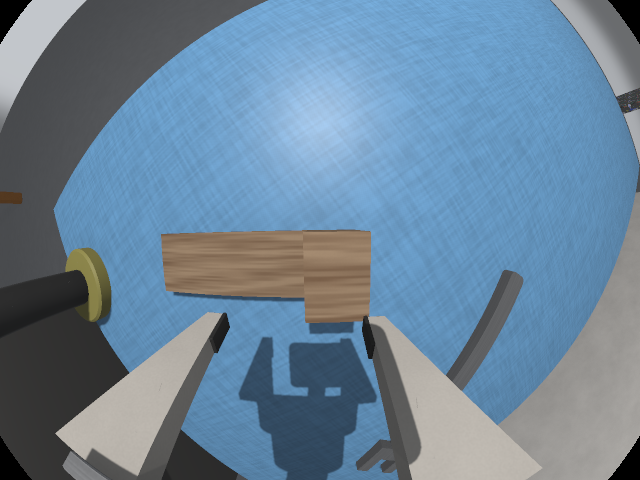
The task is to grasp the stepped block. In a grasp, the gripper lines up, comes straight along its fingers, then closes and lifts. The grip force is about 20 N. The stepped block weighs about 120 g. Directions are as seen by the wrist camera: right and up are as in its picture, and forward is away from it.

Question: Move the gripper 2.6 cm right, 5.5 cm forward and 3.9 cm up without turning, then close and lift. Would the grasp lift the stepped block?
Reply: Yes

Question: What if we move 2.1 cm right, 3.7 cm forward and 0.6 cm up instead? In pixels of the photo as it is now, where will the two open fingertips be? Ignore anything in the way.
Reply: [290, 289] and [388, 288]

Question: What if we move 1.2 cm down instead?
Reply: [231, 346] and [360, 350]

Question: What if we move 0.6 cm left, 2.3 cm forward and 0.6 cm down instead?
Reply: [236, 315] and [342, 318]

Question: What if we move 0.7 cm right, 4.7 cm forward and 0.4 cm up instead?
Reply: [269, 288] and [360, 288]

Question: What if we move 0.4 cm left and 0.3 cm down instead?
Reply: [219, 324] and [351, 329]

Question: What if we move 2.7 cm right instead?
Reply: [294, 323] and [425, 318]

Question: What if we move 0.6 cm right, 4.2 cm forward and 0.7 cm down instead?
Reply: [265, 309] and [359, 309]
